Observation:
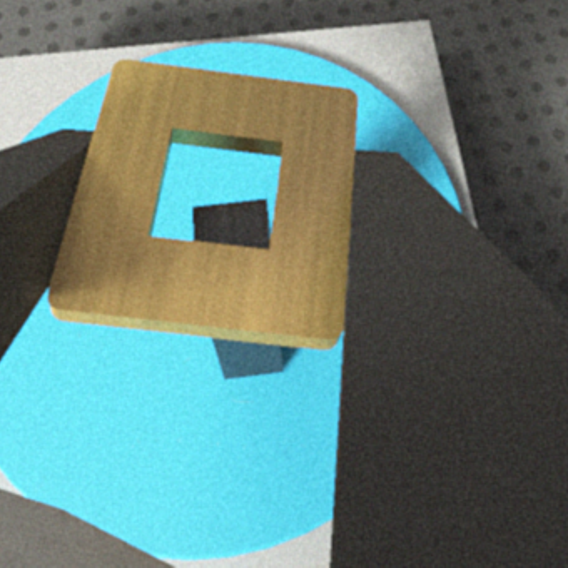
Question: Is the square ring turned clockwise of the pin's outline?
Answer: Yes.

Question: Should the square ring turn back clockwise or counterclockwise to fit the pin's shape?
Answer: counterclockwise

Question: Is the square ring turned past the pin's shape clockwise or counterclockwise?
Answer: clockwise

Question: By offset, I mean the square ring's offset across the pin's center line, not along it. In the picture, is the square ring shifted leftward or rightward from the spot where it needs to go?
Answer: It's shifted leftward.

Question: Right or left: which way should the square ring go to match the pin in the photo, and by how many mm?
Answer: Right, 1.0 mm

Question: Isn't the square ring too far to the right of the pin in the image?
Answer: No

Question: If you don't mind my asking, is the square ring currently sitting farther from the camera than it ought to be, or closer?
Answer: farther

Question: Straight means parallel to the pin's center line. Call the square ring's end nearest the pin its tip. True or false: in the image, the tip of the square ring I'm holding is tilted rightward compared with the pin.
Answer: False

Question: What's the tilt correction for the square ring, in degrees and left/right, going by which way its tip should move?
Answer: 6.4° right

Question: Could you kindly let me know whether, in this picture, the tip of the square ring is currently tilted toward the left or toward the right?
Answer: The tip is tilted toward the left.
